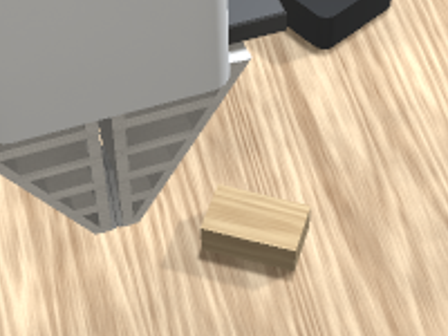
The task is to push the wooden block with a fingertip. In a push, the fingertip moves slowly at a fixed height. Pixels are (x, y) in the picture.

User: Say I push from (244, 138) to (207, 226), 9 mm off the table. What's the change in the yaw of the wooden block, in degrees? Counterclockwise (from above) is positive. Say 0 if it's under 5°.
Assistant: 47
